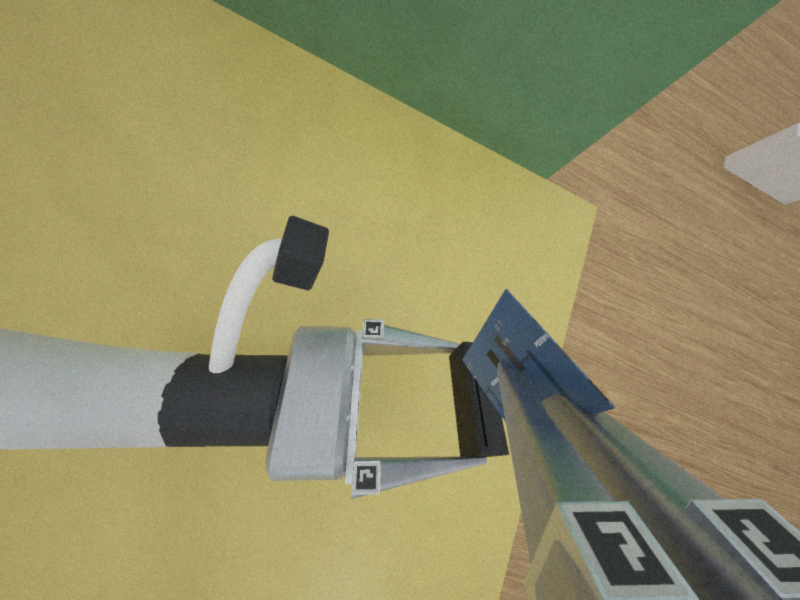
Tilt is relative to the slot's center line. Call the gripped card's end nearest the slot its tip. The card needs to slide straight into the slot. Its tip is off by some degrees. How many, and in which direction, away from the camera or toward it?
9 degrees, away from the camera.
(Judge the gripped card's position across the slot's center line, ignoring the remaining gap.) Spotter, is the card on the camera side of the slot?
Yes
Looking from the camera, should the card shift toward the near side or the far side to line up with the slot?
Far side
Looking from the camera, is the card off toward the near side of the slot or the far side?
Near side
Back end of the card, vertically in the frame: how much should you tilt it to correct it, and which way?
4°, down
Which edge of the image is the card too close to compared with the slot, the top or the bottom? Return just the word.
top
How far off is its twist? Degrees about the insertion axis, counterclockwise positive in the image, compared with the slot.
+28
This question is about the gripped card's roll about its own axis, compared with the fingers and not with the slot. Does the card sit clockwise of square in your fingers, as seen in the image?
No
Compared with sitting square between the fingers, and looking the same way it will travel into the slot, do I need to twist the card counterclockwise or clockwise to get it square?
clockwise
